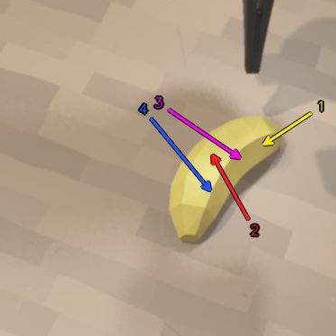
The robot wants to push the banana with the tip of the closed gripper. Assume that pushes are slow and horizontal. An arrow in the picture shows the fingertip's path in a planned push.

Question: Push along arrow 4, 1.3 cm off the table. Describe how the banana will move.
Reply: It slides, and turns counterclockwise by about 35° (seen from above).
